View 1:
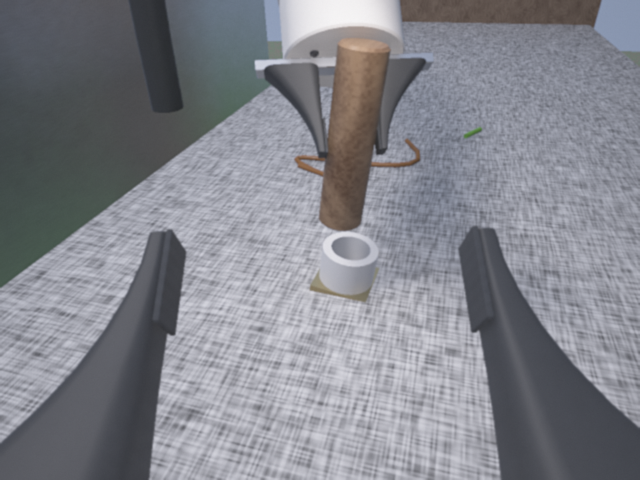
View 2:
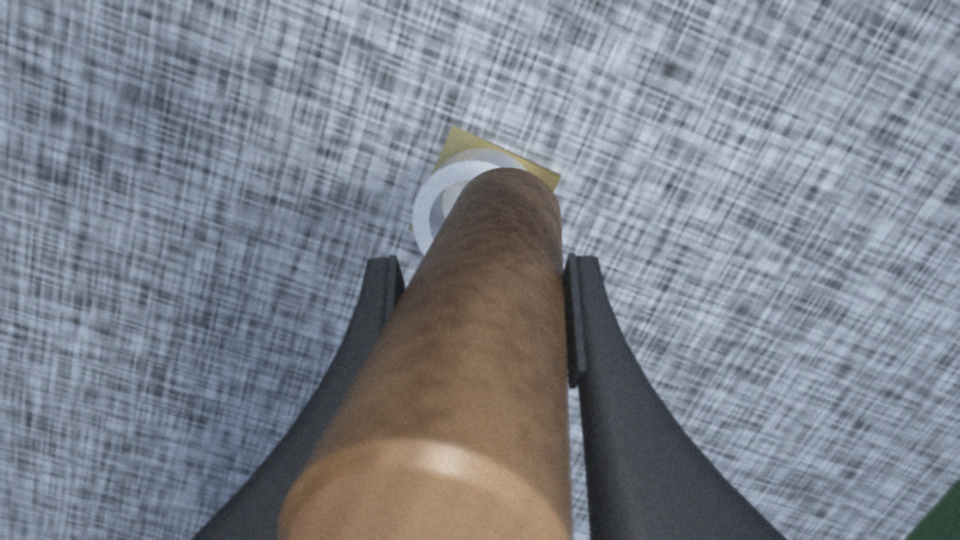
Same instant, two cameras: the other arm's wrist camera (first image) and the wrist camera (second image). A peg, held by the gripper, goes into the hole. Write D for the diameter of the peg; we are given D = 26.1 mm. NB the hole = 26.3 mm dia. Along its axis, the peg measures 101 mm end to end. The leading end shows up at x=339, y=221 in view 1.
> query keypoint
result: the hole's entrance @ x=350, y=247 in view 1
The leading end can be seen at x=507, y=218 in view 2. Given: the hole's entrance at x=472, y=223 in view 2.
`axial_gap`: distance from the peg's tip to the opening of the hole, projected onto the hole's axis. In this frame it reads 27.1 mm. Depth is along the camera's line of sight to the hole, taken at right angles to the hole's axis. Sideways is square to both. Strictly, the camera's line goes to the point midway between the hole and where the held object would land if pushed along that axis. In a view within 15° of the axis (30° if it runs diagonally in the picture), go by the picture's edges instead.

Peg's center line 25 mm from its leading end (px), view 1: x=344, y=184
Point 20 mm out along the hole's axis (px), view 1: x=355, y=222
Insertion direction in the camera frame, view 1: [-0.10, 0.80, 0.59]
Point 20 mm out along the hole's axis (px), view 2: x=463, y=244
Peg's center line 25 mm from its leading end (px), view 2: x=498, y=255
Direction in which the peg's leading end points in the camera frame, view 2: [0.12, -0.38, 0.92]
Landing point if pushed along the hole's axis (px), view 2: x=514, y=194
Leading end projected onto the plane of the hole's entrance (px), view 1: x=334, y=256
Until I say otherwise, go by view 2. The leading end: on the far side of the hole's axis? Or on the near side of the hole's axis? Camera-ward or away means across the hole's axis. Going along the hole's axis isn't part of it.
Near side
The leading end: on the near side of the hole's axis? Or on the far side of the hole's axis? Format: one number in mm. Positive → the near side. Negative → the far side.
12.7
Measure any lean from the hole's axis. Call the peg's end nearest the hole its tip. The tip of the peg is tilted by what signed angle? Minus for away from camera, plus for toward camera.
+2°
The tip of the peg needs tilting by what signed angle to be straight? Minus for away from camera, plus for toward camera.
-2°
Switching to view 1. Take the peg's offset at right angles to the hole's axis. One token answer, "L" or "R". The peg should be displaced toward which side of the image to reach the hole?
R
